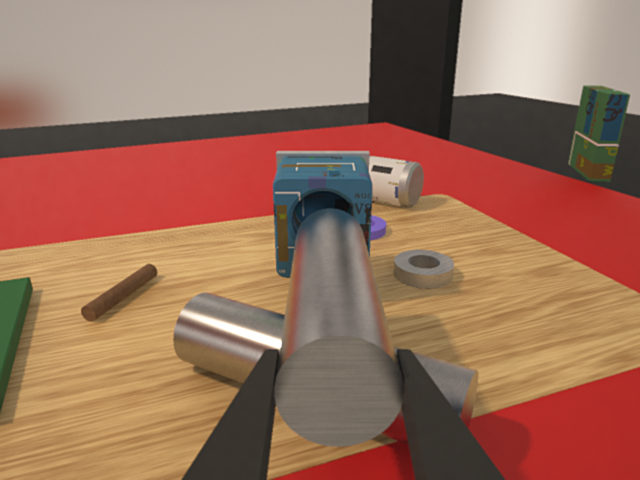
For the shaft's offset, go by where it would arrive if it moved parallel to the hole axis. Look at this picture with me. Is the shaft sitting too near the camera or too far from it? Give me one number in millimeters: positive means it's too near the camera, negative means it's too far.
-0.8 mm
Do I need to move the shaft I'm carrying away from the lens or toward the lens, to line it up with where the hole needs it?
I need to move it toward the lens.
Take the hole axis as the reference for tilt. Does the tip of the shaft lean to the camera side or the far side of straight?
It leans to the far side, by 5°.
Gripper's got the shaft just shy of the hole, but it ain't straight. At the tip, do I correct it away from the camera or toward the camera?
Toward
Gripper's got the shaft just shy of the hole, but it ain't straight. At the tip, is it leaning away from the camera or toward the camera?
Away
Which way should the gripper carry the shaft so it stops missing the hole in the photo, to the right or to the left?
It should carry it to the left.
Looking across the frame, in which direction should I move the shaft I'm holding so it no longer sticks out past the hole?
To the left.
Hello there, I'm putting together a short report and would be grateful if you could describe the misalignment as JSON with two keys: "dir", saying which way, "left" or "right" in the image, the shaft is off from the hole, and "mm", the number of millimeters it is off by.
{"dir": "right", "mm": 2.9}
